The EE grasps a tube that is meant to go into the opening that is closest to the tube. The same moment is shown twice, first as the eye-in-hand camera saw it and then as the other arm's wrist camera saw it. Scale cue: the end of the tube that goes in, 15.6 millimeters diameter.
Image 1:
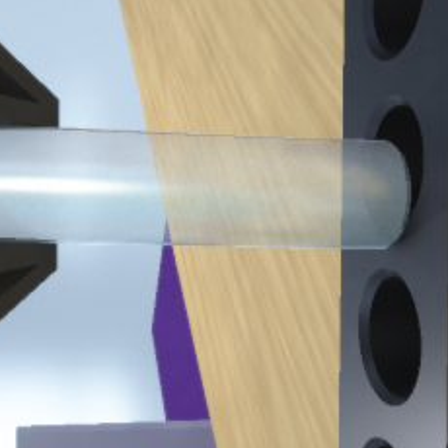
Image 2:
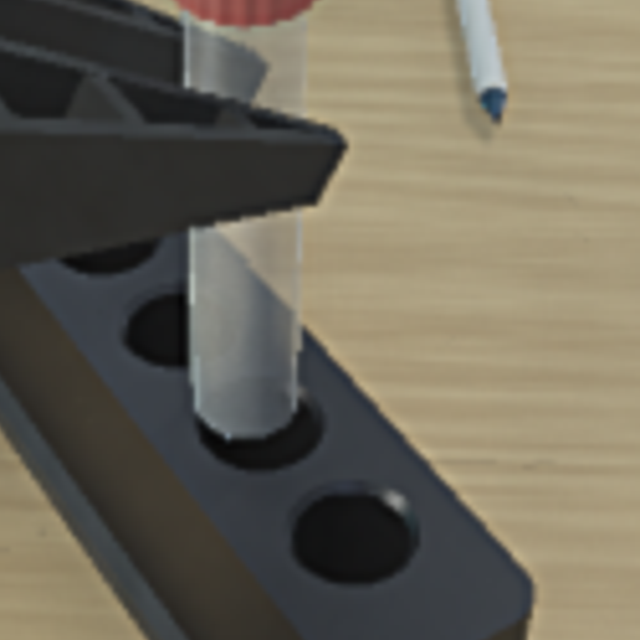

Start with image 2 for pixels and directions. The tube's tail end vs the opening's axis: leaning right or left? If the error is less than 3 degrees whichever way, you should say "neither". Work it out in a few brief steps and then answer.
Tip at (245, 402)
50 mm back along its center line: (245, 145)
If it were straight, that would be at (242, 142)
The difference has a component of 2.9 px right
At about 7.56 px/mm, that's 2.9 / 7.56 = 0.4 mm
Its tail end leans asin(0.4 / 50) = 0° that way
So: neither

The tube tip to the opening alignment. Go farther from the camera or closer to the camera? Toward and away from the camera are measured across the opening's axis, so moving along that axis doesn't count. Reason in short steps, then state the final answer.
Image 2: tip at (245, 402), opening at (260, 422)
Image 1: tip at (386, 195), opening at (389, 164)
Let g be the gap along the axis, d the offset away from image 2's camera, and s the offset to the right in image 2
s ≈ -2.3 mm
In image 2 it looks 3.0 mm out along the axis: 0.67 g + 0.74 d = 3.0
In image 1 it looks 4.5 mm across the axis (down is positive): 0.88 d - 0.47 s = 4.5
Solving: g = 0.2 mm, d = 3.9 mm
So: closer
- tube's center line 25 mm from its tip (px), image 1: (217, 190)
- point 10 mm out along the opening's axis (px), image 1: (322, 162)
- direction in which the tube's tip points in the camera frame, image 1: [0.99, 0.03, 0.14]
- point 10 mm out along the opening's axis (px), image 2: (260, 376)
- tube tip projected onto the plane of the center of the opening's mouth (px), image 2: (245, 403)
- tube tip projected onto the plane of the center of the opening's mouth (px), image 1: (388, 195)
